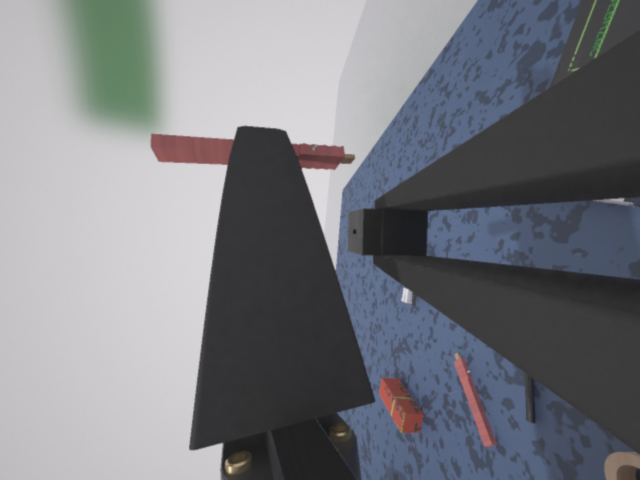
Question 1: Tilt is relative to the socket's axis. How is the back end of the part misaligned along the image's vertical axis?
Tilted down

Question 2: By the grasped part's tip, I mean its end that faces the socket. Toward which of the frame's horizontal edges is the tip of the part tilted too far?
Toward the top edge

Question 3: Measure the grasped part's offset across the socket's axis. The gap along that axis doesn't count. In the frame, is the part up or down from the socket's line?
It's up from the line in the frame.

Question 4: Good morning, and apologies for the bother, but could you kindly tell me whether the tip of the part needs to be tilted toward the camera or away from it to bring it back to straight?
Toward

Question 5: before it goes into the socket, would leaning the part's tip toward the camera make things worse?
no

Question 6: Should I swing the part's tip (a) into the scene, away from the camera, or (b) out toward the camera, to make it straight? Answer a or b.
b
